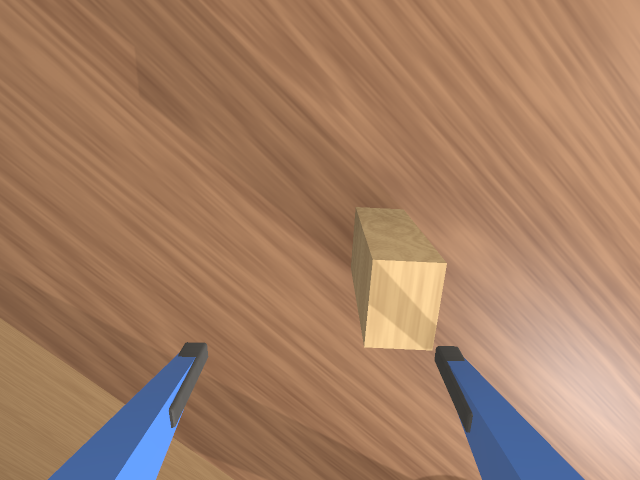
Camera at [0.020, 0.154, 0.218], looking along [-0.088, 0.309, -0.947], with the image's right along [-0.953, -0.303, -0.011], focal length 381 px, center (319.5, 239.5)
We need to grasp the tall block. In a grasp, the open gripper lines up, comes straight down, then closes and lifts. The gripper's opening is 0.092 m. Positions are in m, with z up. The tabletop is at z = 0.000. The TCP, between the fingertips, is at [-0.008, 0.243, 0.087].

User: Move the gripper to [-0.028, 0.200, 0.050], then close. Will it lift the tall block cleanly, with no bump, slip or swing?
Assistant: Yes

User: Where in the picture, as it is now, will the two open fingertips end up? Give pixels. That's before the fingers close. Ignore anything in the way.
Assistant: [292, 241] and [489, 243]

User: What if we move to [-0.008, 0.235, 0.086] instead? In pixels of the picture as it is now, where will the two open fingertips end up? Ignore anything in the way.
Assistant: [212, 334] and [441, 337]

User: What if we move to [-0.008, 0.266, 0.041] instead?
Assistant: [223, 335] and [394, 337]

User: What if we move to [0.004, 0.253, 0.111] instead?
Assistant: [151, 404] and [413, 408]

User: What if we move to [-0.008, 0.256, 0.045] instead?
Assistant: [225, 323] and [402, 325]

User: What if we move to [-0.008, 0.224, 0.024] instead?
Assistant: [248, 253] and [417, 256]

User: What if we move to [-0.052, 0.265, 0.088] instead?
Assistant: [296, 420] and [511, 424]

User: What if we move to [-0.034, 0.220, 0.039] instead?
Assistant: [295, 272] and [475, 274]
